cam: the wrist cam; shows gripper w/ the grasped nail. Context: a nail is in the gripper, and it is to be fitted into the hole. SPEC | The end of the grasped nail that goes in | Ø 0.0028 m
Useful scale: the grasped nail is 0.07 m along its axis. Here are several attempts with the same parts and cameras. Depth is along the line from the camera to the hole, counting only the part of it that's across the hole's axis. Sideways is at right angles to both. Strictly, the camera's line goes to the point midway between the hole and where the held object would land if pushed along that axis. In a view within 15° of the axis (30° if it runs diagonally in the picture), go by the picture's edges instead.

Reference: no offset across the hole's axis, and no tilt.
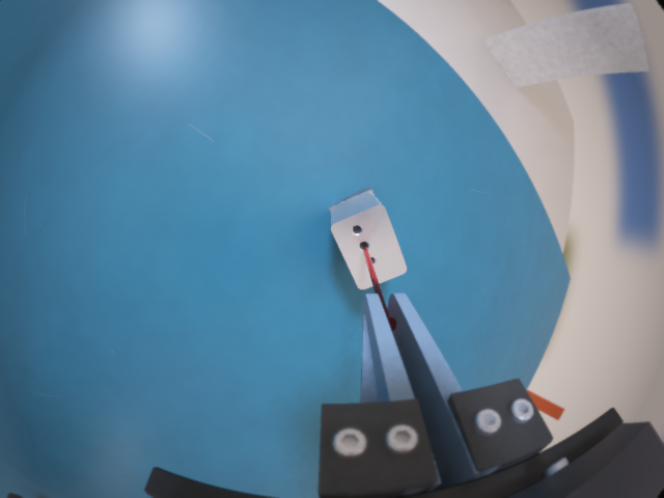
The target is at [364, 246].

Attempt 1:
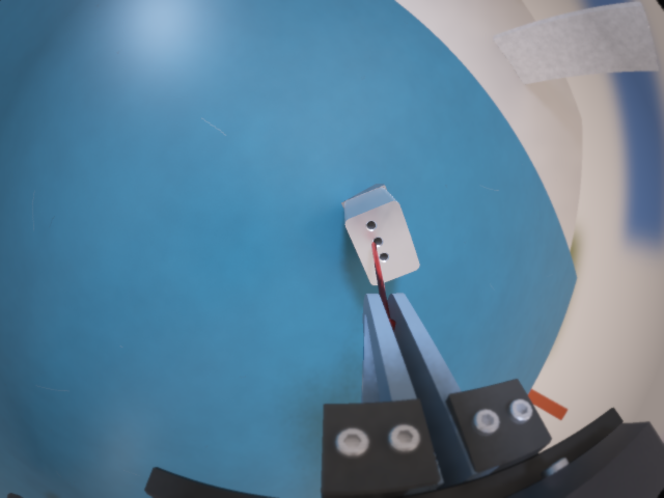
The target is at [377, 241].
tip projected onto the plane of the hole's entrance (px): [372, 241]
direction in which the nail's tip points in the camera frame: [0.08, -0.43, 0.90]

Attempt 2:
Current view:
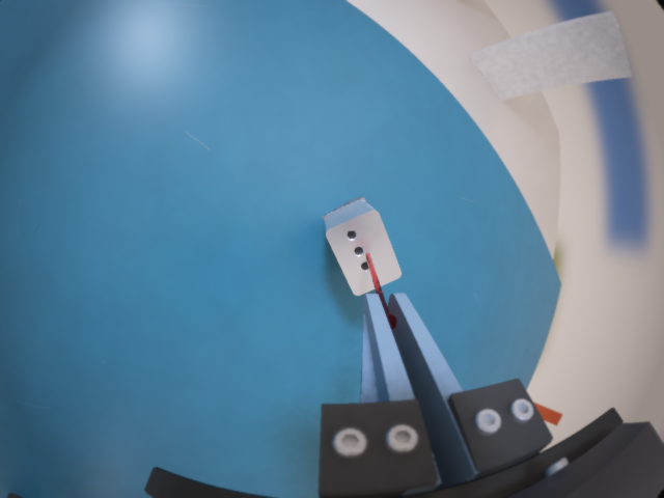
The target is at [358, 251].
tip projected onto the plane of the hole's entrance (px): [366, 251]
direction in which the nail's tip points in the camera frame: [0.04, -0.32, 0.95]

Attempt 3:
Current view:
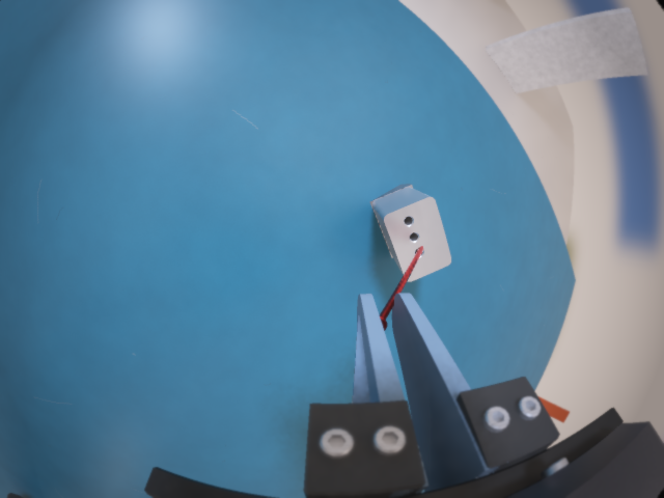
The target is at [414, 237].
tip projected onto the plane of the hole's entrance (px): [418, 241]
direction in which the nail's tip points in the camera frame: [0.51, -0.39, 0.77]

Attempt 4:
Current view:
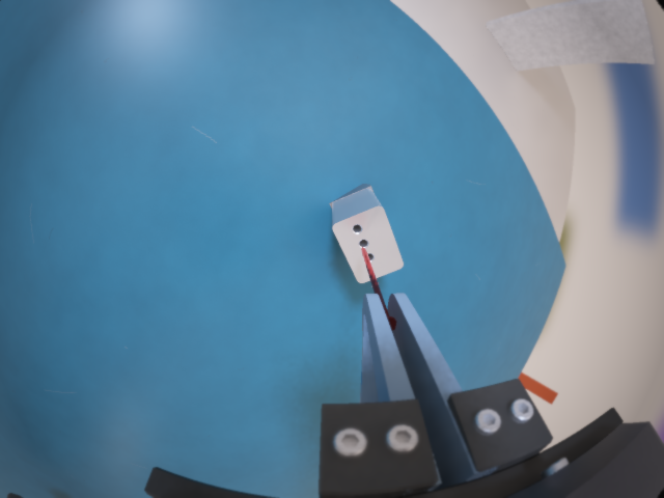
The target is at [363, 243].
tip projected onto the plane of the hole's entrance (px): [360, 240]
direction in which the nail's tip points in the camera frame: [0.00, -0.38, 0.93]

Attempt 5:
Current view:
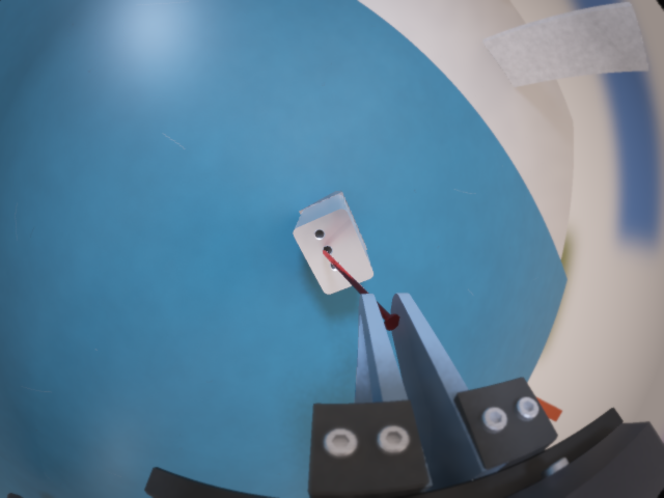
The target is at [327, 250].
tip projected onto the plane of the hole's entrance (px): [322, 248]
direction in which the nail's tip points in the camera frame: [-0.35, -0.34, 0.87]

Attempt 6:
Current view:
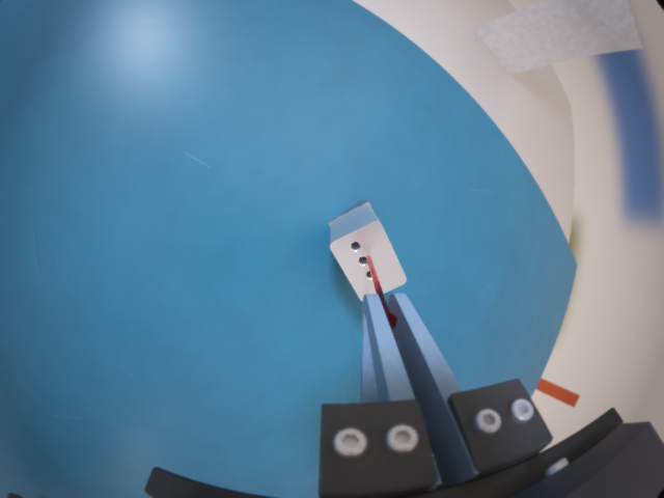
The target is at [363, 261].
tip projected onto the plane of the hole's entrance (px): [367, 254]
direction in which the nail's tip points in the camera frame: [0.05, -0.29, 0.95]

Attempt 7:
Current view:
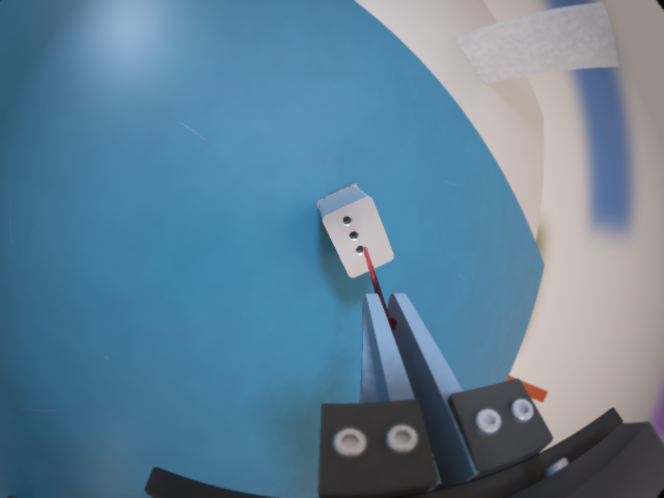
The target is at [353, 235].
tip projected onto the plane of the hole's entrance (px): [359, 238]
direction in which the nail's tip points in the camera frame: [0.01, -0.39, 0.92]
